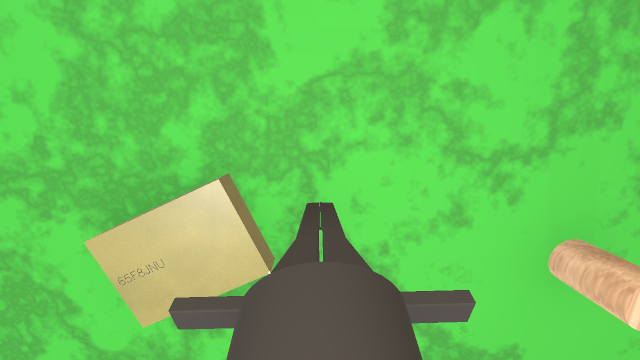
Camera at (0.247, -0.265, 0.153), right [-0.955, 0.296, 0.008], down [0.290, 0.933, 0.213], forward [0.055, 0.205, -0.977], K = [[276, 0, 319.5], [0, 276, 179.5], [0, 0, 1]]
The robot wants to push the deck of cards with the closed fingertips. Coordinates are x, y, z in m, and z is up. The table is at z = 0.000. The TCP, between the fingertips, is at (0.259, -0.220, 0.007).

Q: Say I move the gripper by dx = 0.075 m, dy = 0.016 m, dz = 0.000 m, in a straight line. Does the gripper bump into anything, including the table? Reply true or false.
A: true
